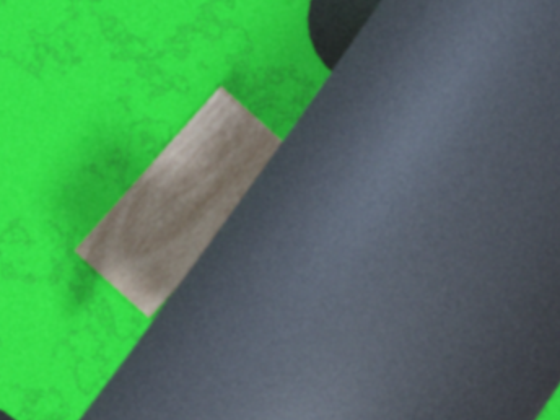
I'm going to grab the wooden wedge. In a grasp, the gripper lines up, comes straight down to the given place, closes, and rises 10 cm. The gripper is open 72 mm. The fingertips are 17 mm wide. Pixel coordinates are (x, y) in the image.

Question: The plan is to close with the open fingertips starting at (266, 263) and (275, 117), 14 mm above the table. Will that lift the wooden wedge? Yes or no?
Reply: No
